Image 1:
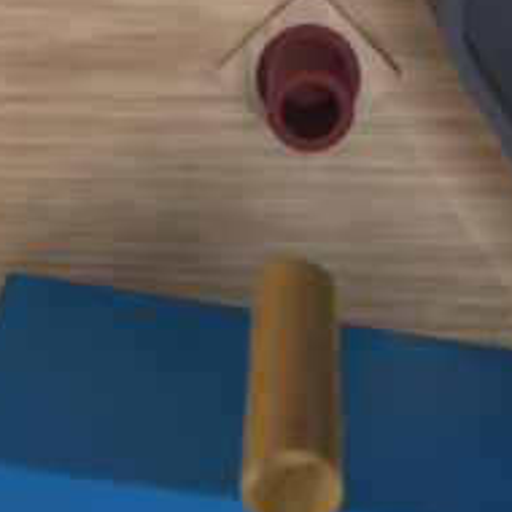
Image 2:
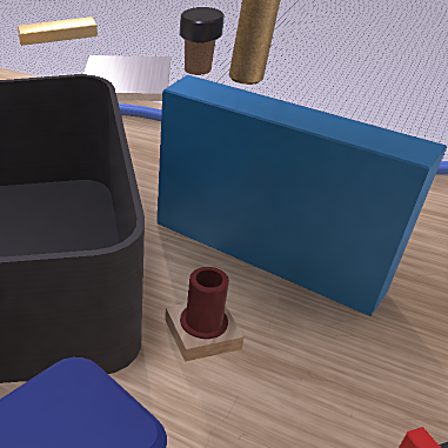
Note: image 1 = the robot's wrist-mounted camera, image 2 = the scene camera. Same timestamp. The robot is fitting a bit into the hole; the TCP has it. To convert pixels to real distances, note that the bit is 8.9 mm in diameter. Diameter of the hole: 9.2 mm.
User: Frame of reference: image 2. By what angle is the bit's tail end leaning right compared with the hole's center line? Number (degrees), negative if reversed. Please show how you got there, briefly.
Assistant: Leading end at x=245, y=80
10 mm back along its center line: x=253, y=40
If it were straight, that would be at x=250, y=41
The difference has a component of 2.4 px right
At about 4.13 px/mm, that's 2.4 / 4.13 = 0.6 mm
Its tail end leans asin(0.6 / 10) = 3° that way, so its leading end points left
So: 3

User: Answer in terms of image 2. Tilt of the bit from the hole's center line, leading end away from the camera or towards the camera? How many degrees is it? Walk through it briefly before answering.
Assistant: If it were straight, the bit would be seen about 66° from end-on
It's seen about 74° from end-on
Its tail end leans 74 - 66 = 8° away from the camera, so its leading end points towards the camera
So: Towards, 8°
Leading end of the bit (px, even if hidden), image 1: x=295, y=290
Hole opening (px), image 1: x=310, y=111
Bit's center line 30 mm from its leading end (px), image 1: x=291, y=462
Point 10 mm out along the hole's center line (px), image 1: x=311, y=130
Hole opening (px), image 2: x=209, y=278
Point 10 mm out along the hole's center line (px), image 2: x=212, y=256
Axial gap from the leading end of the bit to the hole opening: 72.0 mm
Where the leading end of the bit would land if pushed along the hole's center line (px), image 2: x=216, y=282
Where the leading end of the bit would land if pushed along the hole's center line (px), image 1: x=291, y=106
